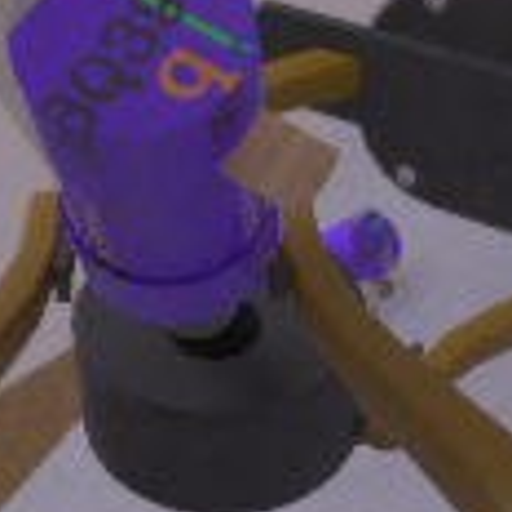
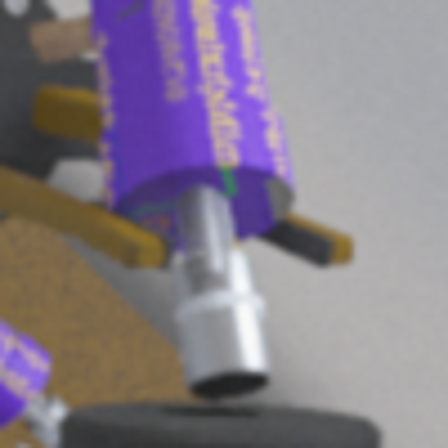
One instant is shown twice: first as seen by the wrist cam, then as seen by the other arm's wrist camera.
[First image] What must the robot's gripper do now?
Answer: Swing the held piece's back end 3.7 degrees right and 26.2 degrees farther from the camera, pivoting on its tip. Move the held piece 2 mm right and 1 mm closer to the camera. Then push it straight in.
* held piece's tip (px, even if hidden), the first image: [196, 298]
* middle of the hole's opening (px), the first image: [214, 324]
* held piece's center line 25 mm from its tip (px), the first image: [178, 223]
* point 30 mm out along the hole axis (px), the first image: [205, 149]
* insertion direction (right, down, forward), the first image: [0.06, 0.86, 0.50]
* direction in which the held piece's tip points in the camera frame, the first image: [0.12, 0.55, 0.83]
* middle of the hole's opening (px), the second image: [209, 412]
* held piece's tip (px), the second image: [230, 385]
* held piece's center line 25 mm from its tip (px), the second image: [203, 219]
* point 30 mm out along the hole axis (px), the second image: [217, 185]
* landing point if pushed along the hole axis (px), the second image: [229, 412]
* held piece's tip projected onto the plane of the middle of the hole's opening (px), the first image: [197, 318]
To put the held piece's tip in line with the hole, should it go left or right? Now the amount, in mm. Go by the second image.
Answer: 3 mm left
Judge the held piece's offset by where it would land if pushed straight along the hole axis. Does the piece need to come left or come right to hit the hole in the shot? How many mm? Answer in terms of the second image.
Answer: Left, 3 mm
